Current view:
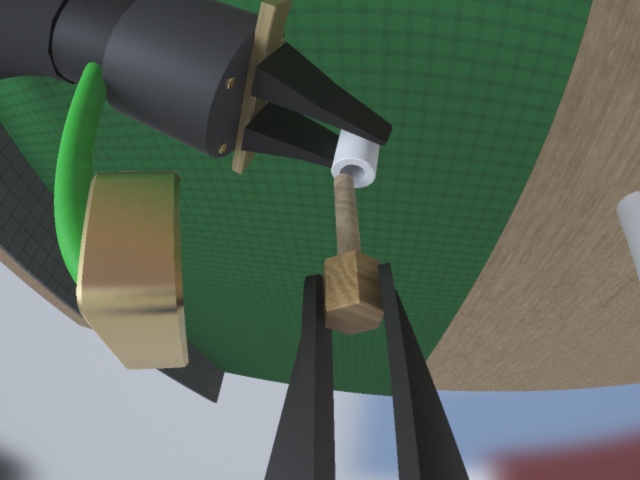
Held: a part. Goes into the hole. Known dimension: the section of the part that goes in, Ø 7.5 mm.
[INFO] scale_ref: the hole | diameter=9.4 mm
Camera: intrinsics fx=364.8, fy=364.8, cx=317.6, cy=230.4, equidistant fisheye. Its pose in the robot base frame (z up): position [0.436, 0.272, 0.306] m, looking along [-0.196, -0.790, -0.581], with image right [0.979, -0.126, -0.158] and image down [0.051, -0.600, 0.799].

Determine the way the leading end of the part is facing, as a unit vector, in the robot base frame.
[-0.17, -0.11, -0.98]

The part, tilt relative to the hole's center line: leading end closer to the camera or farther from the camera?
Farther

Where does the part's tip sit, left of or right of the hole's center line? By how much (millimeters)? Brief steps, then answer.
Leading end at (343, 180), hole at (353, 173)
Gap along the axis ≈ 1.9 mm
Pushed straight in, it lands at (344, 176)
Its miss has a component of 8.1 px left
Scale that way ≈ 2.59 px/mm
Offset = 8.1 / 2.59 = 3.1 mm
Answer: 3.1 mm left

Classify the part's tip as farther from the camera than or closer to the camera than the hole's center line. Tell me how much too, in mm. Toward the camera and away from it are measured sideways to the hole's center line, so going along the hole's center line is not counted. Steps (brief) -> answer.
Leading end at (343, 180), hole at (353, 173)
Gap along the axis ≈ 1.9 mm
Pushed straight in, it lands at (344, 176)
Its miss has a component of 4.4 px farther from the camera
Scale that way ≈ 1.71 px/mm
Offset = 4.4 / 1.71 = 2.6 mm
Answer: 2.6 mm farther

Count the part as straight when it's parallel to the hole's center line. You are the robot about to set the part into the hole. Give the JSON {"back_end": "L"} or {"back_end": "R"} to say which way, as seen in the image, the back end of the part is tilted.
{"back_end": "R"}

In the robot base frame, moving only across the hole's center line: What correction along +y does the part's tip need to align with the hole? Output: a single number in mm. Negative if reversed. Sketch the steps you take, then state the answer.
Move right ≈ 3.1 mm, along [0.98, -0.20, 0.04]
Move farther from the camera ≈ -2.5 mm, along [-0.20, -0.98, -0.06]
y: 3.1 × -0.2 + -2.5 × -0.98 = 1.8 mm
Answer: 1.8

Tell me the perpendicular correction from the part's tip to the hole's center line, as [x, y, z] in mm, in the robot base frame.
[3.6, 1.8, 0.3]

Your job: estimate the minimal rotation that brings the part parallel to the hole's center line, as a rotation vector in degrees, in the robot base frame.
[9, -13, 0]

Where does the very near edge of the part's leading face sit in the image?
(344, 173)

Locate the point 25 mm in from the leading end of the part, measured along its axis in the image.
(347, 226)

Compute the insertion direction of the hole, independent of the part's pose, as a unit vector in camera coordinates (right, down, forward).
[0.20, -0.82, 0.53]

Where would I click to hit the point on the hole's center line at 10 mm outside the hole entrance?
(349, 193)

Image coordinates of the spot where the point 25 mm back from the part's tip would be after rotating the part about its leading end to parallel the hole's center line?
(332, 233)
